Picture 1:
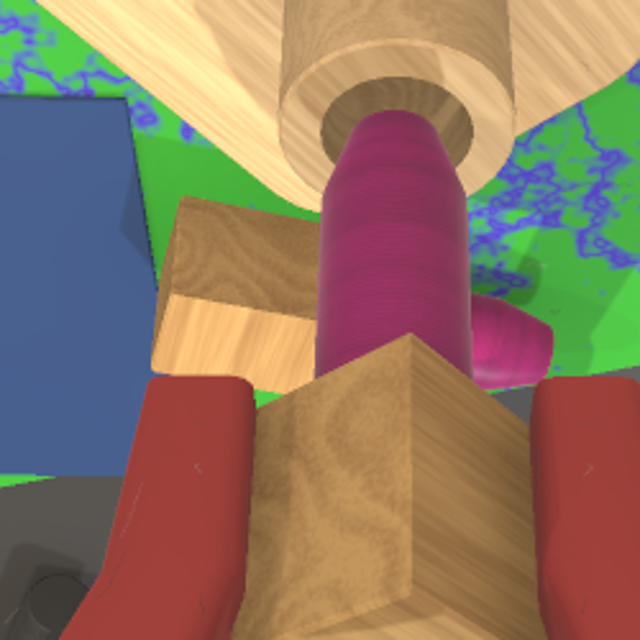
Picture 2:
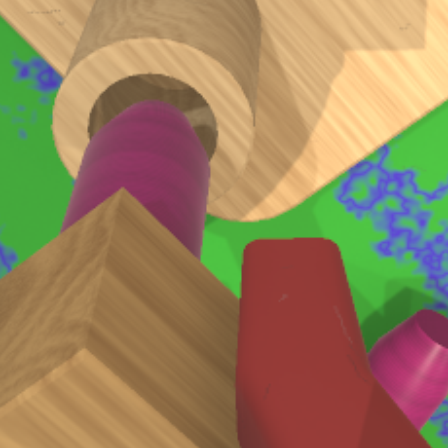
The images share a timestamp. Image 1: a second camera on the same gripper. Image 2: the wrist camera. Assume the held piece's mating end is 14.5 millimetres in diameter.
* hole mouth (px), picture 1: (396, 135)
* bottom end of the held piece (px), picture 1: (394, 144)
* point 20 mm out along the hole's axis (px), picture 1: (398, 285)
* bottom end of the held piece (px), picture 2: (153, 135)
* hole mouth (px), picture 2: (153, 132)
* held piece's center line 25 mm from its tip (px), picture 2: (130, 248)
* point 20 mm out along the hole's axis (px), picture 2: (133, 218)
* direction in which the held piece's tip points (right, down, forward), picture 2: [-0.03, -0.47, 0.88]
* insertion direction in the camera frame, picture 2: [-0.03, -0.47, 0.88]
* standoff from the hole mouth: 1.1 mm
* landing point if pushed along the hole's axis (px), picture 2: (154, 130)
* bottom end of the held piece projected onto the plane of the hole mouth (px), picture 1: (394, 136)
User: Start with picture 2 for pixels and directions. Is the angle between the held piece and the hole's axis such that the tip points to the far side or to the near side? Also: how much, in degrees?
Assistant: 0°
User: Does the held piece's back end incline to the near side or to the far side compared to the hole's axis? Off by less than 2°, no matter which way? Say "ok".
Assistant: ok
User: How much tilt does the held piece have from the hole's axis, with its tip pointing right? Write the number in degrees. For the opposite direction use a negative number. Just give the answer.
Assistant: 0
